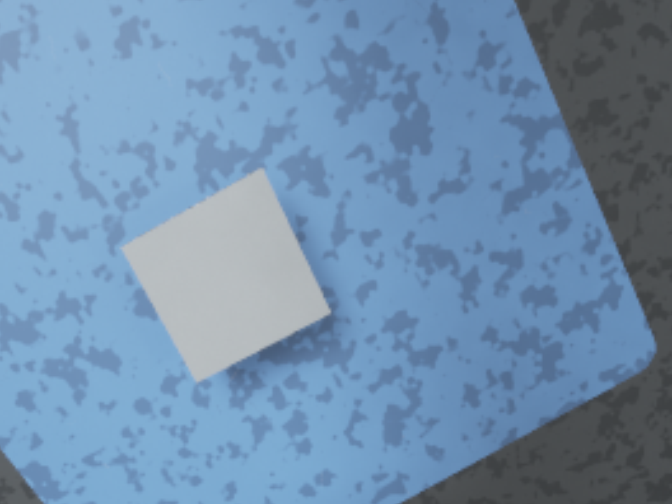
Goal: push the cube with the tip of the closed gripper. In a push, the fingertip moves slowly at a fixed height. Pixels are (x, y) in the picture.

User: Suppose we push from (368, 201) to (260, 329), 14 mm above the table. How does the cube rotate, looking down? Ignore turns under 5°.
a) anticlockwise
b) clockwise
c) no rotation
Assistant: b
